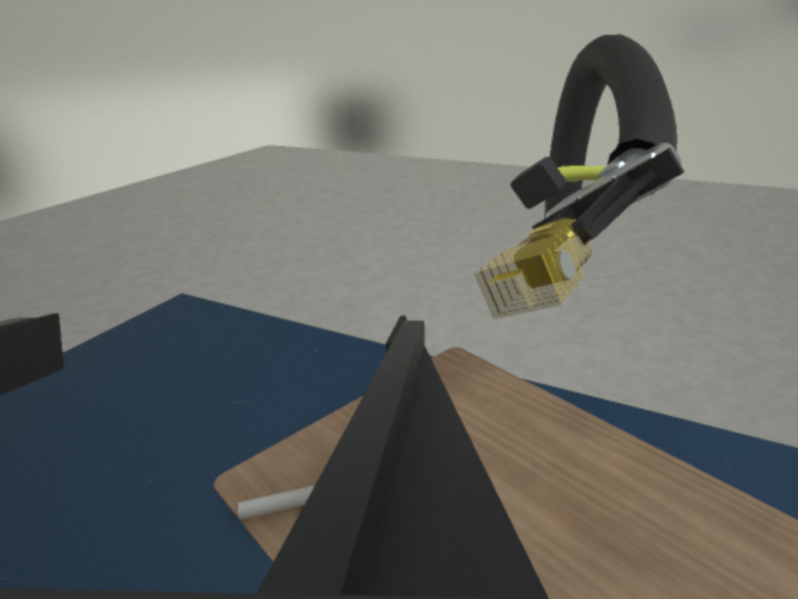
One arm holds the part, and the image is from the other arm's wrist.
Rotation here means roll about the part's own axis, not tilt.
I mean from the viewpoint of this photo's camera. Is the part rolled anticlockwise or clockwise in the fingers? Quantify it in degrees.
11° clockwise
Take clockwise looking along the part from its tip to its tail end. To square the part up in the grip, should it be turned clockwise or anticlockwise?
Anticlockwise
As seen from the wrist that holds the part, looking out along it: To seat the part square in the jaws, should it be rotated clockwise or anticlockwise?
Clockwise
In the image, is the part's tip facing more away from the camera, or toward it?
Toward
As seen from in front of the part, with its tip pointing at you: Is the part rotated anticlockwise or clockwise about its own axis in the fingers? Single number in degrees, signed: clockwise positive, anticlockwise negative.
11
